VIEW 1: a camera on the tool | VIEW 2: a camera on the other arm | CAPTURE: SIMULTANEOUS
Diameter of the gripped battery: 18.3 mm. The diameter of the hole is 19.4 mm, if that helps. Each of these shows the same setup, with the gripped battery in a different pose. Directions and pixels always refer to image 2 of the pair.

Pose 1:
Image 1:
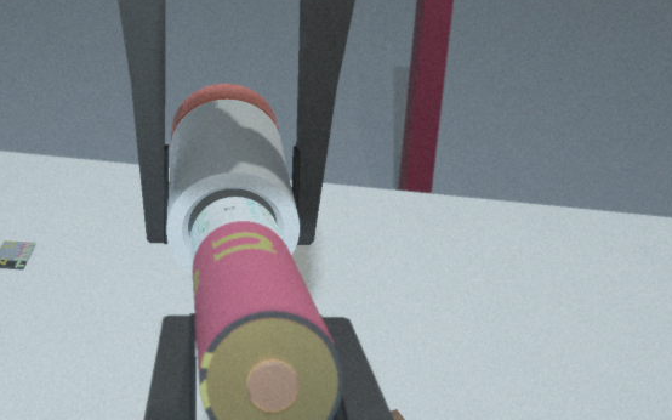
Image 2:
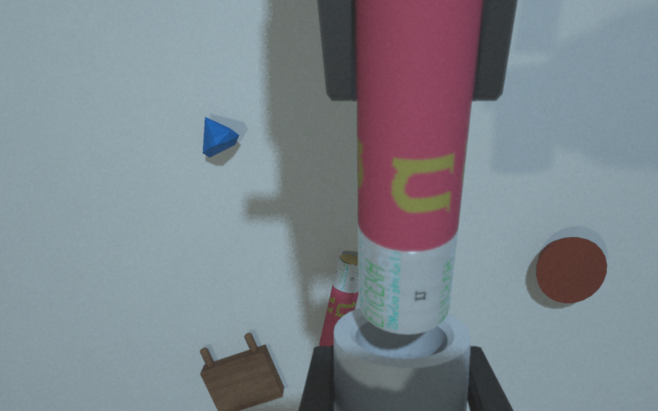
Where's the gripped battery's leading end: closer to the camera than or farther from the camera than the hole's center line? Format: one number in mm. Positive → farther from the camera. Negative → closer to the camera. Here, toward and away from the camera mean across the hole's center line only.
-2.8
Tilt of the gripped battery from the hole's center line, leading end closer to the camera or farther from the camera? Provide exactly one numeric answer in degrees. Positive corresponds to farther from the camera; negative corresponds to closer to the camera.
18
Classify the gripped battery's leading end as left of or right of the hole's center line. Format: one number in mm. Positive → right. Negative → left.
0.4
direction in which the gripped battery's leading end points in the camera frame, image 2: [0.01, 0.86, 0.51]

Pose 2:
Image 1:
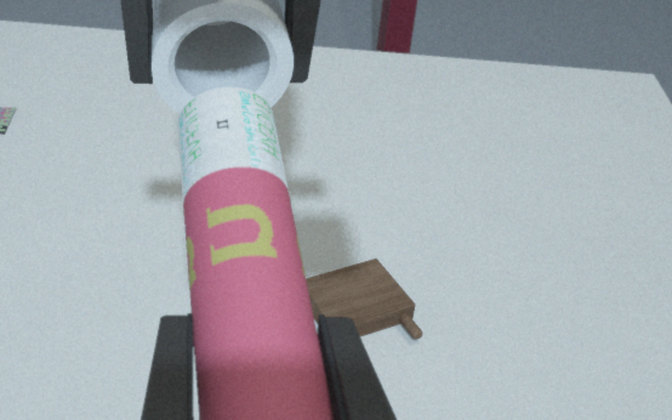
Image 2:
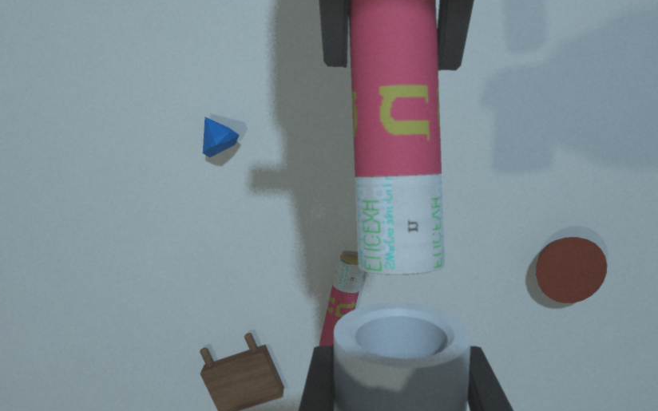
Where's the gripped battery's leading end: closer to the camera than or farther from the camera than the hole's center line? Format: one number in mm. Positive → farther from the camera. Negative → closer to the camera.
4.6
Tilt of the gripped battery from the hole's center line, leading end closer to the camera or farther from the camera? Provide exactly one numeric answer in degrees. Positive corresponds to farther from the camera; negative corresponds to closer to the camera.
-10
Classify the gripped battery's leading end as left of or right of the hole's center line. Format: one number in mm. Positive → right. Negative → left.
-0.3
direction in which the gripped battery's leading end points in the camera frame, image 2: [0.04, 1.00, 0.03]

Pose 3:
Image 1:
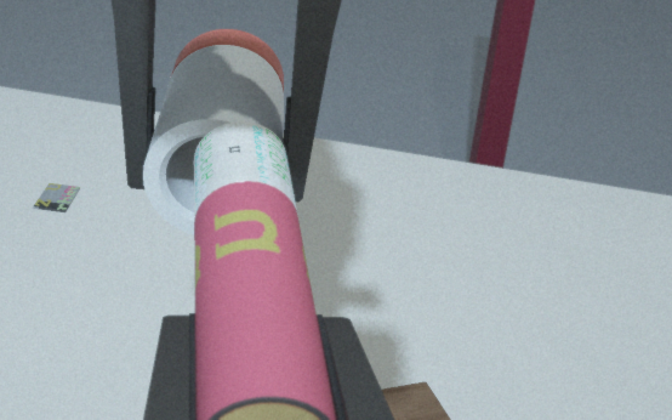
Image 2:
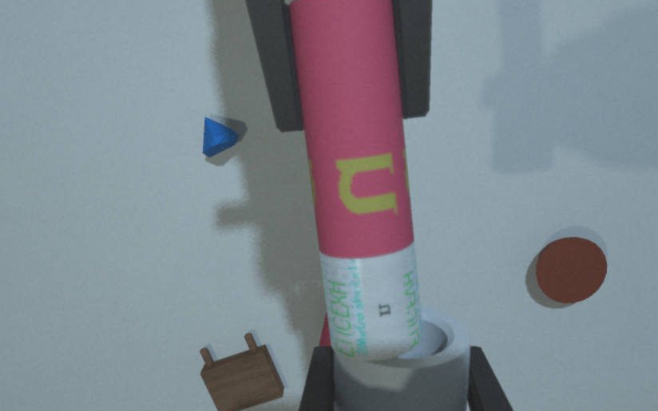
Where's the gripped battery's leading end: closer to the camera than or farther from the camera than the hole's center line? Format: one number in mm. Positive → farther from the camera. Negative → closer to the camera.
-6.8
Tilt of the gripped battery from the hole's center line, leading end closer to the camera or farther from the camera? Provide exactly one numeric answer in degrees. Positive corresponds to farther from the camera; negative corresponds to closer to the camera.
-2
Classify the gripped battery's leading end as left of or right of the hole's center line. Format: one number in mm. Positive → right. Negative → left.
-4.9
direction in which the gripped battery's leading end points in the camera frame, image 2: [0.11, 0.98, 0.17]

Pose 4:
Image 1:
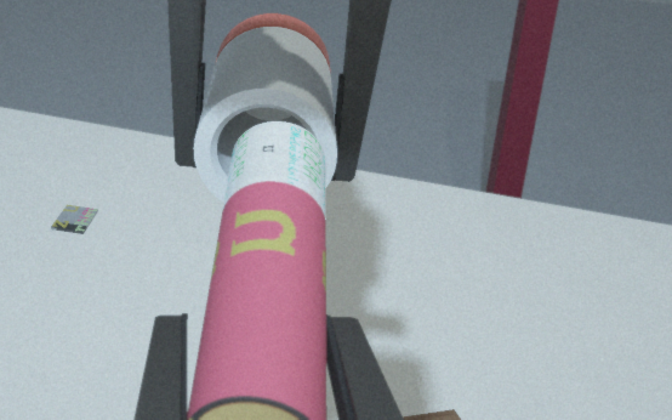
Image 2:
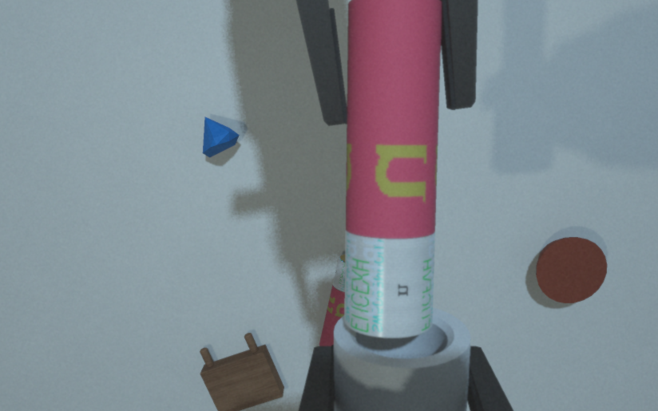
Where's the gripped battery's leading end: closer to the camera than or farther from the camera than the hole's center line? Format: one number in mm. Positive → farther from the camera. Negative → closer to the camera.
-0.3
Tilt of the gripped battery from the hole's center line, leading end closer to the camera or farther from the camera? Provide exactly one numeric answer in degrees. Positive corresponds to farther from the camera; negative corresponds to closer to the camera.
-6
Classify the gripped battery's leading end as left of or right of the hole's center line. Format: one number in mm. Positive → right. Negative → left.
-2.8
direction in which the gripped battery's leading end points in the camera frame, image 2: [-0.01, 0.99, 0.11]
